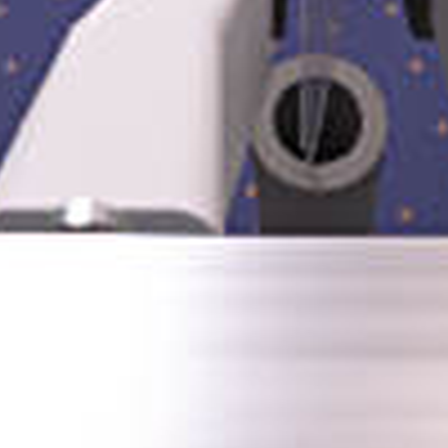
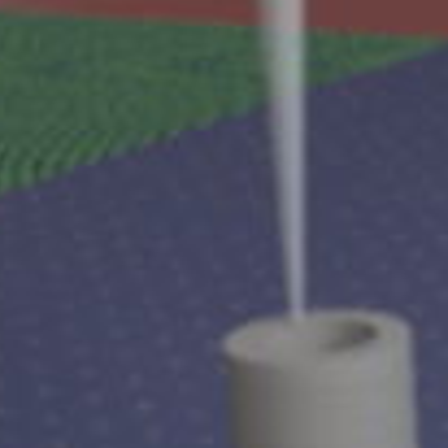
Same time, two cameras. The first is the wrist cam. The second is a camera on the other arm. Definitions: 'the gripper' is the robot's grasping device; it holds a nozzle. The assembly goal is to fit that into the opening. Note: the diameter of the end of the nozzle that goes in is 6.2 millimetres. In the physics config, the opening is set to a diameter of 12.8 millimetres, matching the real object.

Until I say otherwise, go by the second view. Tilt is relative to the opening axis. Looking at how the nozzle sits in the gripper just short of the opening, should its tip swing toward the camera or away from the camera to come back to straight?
Its tip should swing 5.5° toward the camera.
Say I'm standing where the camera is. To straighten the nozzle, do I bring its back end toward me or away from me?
Away
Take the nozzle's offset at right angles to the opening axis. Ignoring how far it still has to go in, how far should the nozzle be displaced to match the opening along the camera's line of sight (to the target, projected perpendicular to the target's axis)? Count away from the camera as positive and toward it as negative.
-5.5 mm
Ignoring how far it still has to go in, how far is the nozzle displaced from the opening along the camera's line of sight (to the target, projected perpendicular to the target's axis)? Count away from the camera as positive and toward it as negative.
+5.5 mm
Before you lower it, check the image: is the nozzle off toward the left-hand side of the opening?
Yes
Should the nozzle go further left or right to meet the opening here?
right
